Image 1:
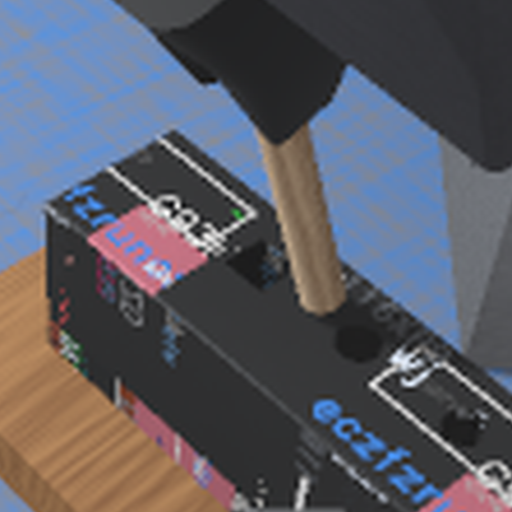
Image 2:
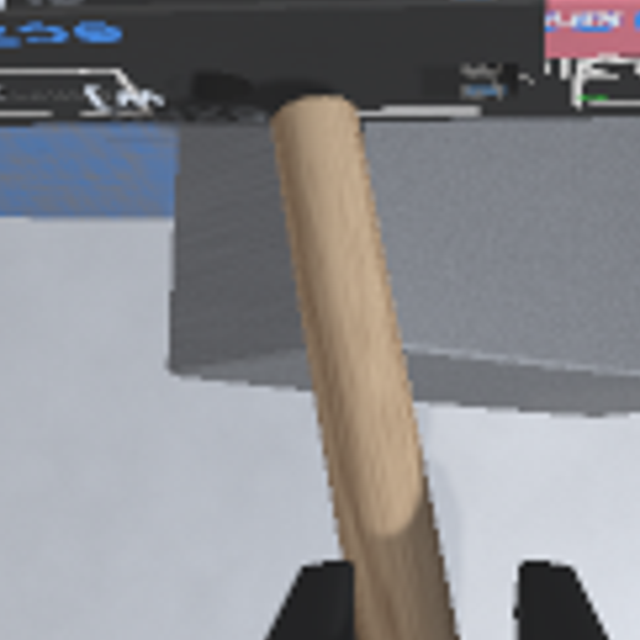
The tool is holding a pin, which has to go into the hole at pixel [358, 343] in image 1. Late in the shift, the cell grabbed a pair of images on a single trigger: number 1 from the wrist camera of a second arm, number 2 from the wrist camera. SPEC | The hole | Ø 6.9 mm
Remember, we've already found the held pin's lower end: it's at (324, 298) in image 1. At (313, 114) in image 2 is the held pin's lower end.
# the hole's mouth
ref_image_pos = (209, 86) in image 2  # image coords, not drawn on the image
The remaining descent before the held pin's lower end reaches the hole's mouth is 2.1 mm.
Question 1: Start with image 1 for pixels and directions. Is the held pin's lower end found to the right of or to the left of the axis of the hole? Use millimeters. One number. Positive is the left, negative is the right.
5.9

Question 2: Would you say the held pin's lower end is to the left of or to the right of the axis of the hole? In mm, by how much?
5.9 mm left

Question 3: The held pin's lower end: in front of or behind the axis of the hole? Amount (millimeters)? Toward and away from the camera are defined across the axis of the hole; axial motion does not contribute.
5.2 mm behind

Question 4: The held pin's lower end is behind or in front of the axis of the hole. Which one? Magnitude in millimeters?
5.2 mm behind

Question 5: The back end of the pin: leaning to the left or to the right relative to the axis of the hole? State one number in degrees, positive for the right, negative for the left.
-16.5

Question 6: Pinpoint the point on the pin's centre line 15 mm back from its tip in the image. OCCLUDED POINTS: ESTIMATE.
(305, 221)

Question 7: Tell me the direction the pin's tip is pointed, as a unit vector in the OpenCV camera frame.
[0.25, 0.59, 0.76]

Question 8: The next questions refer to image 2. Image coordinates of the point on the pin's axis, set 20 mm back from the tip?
(356, 362)

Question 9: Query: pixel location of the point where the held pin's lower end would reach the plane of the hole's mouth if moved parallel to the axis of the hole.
(314, 87)

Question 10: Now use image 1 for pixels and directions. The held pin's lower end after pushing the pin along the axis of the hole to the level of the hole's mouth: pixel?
(322, 308)

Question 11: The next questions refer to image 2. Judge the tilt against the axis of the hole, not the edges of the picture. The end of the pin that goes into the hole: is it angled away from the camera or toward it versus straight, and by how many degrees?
Away from the camera, 14.3°
